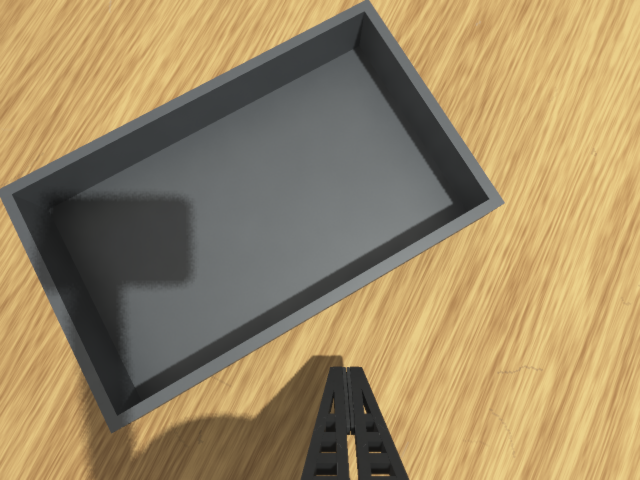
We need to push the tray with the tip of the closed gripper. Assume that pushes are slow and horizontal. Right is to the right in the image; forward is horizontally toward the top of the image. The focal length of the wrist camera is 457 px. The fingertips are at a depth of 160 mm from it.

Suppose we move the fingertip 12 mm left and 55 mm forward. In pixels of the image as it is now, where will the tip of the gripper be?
(312, 216)

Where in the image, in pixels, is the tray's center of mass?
(257, 208)

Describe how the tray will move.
It slides, and turns counterclockwise by about 15° (seen from above).
